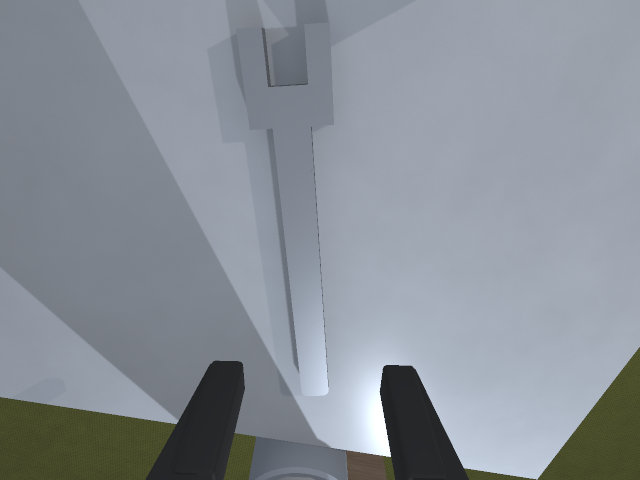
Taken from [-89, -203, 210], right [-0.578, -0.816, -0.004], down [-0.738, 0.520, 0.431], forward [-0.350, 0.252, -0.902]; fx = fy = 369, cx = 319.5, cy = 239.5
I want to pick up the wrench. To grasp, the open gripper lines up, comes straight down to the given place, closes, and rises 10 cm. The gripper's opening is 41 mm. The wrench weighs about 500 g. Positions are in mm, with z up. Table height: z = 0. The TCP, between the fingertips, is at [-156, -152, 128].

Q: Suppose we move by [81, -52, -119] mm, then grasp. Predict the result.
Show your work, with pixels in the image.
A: Open fingertips: [264, 36] and [349, 39]
Their height above the table: 9 mm
Way in: a finger hits the wrench at [246, 47].
Answer: A finger hits the wrench on the way in.

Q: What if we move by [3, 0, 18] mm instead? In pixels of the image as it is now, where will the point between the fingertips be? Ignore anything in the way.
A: [305, 424]

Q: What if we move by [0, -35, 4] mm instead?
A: [418, 334]

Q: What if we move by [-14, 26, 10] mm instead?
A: [269, 465]

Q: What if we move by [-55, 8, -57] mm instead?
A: [366, 363]

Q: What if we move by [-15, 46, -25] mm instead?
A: [243, 400]

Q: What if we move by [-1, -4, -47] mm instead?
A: [324, 288]

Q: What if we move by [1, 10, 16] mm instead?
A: [278, 435]
